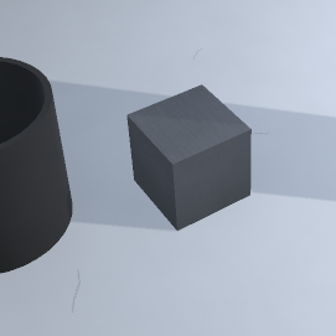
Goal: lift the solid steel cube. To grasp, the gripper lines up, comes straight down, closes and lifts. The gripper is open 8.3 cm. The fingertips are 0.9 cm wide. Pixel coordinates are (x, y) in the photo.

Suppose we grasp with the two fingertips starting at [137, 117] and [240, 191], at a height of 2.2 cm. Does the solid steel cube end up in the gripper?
Yes.
